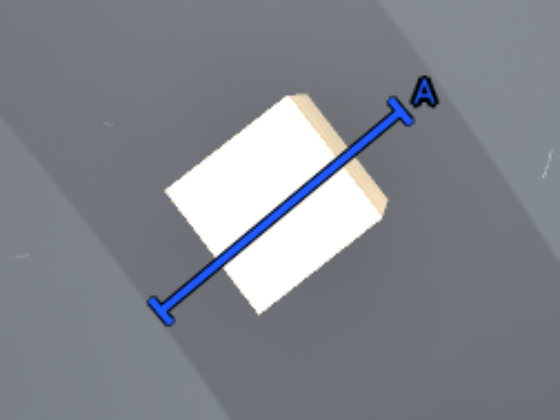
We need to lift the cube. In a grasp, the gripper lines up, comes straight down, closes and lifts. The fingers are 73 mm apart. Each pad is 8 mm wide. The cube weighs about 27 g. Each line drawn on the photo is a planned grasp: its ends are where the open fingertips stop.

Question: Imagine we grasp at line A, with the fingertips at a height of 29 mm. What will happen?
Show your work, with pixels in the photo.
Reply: Open fingertips: (160, 311) and (400, 111)
Way in: clear.
The fingers overlap it by 6 mm from their tips.
Width at the pads: 35 mm
Once gripped, the pads press on it head-on.
Weight: about 27 g
Center of mass: (284, 195), 2 mm horizontally from the middle of where it's gripped
The pads can hold that.
Answer: It's held firmly, and lifts cleanly.
